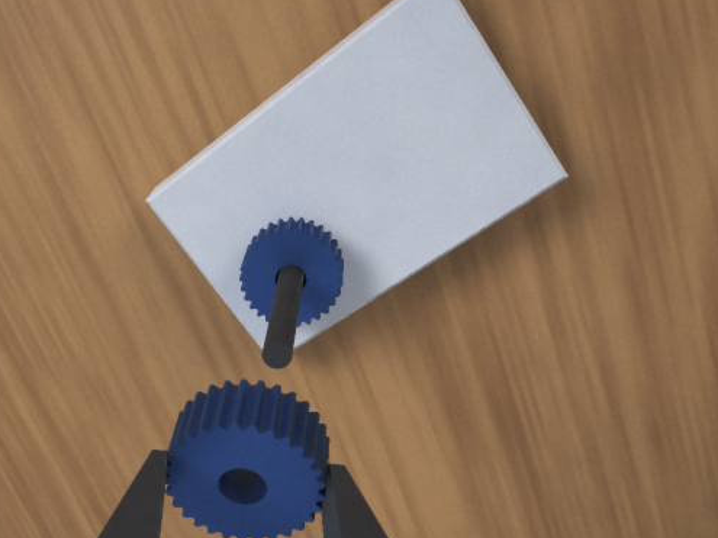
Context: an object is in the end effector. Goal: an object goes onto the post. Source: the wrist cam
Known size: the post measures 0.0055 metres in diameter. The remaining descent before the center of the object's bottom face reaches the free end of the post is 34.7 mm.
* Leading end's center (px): (251, 440)
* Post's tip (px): (277, 355)
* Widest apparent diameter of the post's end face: 30 px
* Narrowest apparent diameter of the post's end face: 27 px
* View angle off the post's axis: 24°
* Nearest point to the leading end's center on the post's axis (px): (259, 450)
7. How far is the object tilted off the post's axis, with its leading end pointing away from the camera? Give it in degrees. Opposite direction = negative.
-12
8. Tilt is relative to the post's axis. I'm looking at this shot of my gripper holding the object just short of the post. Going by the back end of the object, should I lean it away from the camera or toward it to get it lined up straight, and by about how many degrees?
Toward the camera, 12°
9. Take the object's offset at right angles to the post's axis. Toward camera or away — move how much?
1.4 mm away from the camera.
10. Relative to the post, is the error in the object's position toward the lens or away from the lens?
Toward the lens
